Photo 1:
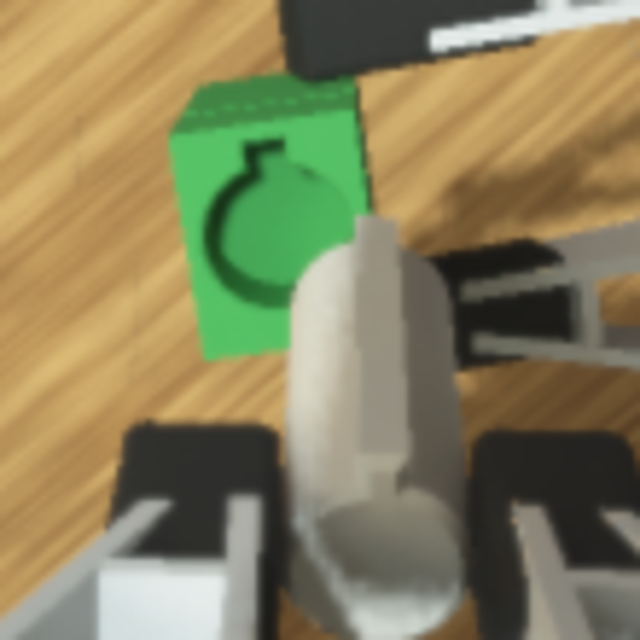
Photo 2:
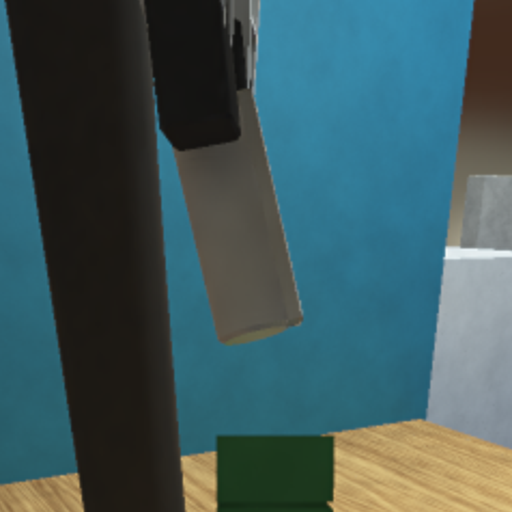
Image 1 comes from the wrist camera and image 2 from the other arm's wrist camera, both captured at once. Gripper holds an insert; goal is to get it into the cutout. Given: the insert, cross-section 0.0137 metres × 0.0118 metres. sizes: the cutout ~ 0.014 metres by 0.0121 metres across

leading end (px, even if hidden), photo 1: x=370, y=307
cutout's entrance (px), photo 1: x=277, y=237
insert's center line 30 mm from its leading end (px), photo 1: x=375, y=527
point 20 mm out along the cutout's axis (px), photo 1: x=266, y=292
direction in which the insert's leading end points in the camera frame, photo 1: [0.05, -0.50, 0.87]
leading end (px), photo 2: x=255, y=336
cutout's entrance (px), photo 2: x=273, y=435
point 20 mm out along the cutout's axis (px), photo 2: x=274, y=313
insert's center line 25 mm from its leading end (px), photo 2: x=218, y=172
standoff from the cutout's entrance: 15.4 mm
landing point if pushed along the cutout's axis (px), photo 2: x=255, y=435
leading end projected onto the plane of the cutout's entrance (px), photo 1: x=370, y=264
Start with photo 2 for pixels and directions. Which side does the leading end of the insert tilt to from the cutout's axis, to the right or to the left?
right
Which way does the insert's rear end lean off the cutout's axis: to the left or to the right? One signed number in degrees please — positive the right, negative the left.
-14
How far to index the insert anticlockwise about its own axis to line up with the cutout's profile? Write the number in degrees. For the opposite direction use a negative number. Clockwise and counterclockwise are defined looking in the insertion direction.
10
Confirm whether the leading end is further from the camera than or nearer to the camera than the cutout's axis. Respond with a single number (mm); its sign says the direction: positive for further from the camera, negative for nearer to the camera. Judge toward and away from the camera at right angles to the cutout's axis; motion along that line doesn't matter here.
-7.3
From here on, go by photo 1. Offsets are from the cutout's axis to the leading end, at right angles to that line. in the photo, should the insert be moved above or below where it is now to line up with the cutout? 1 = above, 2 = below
1
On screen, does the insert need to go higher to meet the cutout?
Yes
